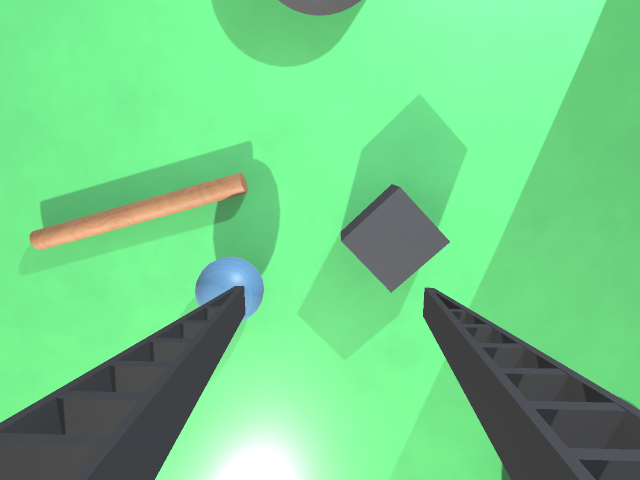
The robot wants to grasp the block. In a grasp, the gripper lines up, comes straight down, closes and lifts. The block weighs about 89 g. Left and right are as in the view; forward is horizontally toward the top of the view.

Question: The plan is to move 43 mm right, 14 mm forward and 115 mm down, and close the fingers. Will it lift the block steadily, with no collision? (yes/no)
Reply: yes

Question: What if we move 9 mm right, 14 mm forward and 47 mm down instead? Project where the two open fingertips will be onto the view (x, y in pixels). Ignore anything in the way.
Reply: (279, 248) and (421, 248)

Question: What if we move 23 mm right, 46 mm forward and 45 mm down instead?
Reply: (301, 192) and (450, 192)

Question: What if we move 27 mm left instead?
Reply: (186, 299) and (363, 301)

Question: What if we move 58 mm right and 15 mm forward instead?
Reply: (371, 269) and (558, 271)

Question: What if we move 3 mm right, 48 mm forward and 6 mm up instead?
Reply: (243, 196) and (441, 196)

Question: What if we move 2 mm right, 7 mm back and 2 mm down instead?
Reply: (250, 312) and (425, 314)

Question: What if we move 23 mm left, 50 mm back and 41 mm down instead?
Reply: (226, 351) and (362, 354)

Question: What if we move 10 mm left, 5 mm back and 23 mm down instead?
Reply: (237, 293) and (393, 294)
